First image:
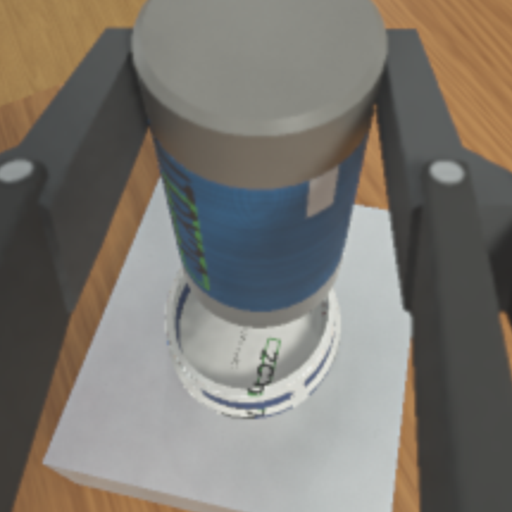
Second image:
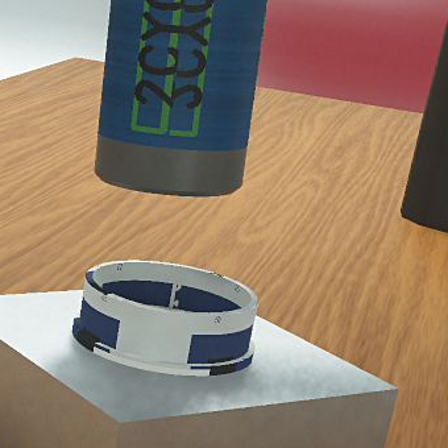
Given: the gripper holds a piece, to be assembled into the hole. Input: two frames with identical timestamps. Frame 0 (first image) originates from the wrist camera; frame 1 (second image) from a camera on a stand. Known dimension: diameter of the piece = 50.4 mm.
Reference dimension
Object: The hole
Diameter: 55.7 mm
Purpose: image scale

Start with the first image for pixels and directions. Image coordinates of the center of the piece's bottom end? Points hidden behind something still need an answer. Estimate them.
(262,250)

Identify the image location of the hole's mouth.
(251,304)

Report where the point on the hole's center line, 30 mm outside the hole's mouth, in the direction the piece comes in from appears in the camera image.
(243,269)

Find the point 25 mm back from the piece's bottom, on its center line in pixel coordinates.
(262,212)

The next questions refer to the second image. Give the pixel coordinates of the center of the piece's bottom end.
(166,183)

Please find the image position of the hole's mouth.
(171,286)

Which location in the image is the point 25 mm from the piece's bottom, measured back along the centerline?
(175,109)

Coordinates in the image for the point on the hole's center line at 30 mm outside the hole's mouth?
(185,202)

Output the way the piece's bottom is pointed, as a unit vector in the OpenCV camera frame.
[-0.07, 0.95, 0.32]

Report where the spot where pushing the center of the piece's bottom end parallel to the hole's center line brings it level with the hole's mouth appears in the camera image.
(150,282)

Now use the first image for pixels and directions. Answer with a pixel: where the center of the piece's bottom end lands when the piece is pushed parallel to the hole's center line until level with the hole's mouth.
(269,293)

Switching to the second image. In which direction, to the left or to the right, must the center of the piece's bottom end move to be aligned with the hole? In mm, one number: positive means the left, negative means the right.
-7.4

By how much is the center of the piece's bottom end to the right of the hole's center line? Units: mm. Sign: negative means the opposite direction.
-7.4

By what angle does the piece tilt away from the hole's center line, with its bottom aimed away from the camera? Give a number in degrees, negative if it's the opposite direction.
-2

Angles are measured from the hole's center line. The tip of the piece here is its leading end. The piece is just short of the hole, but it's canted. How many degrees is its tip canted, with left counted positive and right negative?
-3°

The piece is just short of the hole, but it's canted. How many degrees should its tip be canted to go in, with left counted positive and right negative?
+3°
